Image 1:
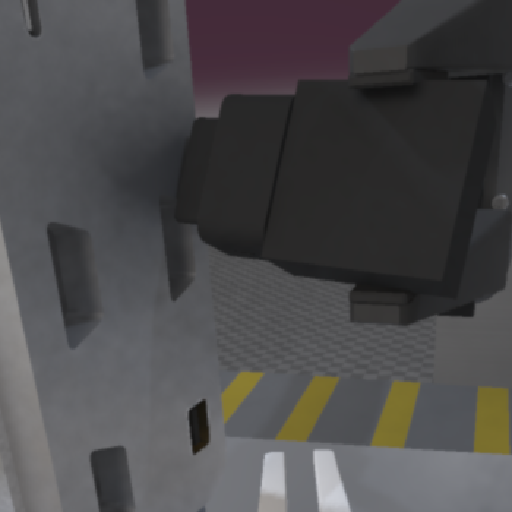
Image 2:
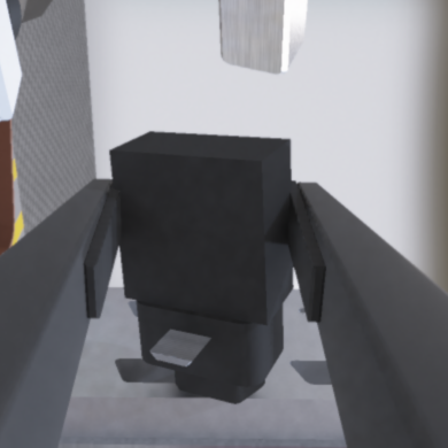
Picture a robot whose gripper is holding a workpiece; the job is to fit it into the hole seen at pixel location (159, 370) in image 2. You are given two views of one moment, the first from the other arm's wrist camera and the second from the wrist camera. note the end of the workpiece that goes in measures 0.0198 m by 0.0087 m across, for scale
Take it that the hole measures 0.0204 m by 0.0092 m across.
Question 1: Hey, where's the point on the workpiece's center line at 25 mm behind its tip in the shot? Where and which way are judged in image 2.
(208, 277)

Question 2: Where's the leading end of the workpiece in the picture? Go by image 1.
(194, 176)

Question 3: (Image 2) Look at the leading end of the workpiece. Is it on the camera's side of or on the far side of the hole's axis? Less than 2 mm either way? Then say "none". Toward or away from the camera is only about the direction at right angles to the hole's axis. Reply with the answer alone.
Camera's side

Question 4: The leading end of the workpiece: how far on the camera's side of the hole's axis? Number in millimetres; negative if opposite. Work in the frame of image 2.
6.5

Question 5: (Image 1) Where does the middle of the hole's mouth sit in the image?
(179, 245)

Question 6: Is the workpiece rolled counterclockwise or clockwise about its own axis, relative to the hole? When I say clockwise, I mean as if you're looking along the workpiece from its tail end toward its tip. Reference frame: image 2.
Clockwise

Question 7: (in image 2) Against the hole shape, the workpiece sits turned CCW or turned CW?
CW

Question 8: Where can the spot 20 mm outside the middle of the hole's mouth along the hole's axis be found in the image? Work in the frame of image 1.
(270, 250)

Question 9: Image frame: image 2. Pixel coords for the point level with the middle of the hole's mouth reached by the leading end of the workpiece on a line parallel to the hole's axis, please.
(214, 388)

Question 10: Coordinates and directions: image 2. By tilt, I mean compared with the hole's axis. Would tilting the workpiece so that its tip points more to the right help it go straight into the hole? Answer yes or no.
no

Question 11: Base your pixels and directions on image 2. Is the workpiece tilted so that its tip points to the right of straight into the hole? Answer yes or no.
yes

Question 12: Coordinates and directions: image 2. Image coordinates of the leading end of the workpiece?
(214, 385)

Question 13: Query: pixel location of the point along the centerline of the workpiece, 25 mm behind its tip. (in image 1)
(314, 185)

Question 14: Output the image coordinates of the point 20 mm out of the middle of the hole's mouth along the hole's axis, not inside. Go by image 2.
(158, 286)

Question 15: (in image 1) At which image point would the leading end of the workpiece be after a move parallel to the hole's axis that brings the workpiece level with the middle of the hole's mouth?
(191, 176)
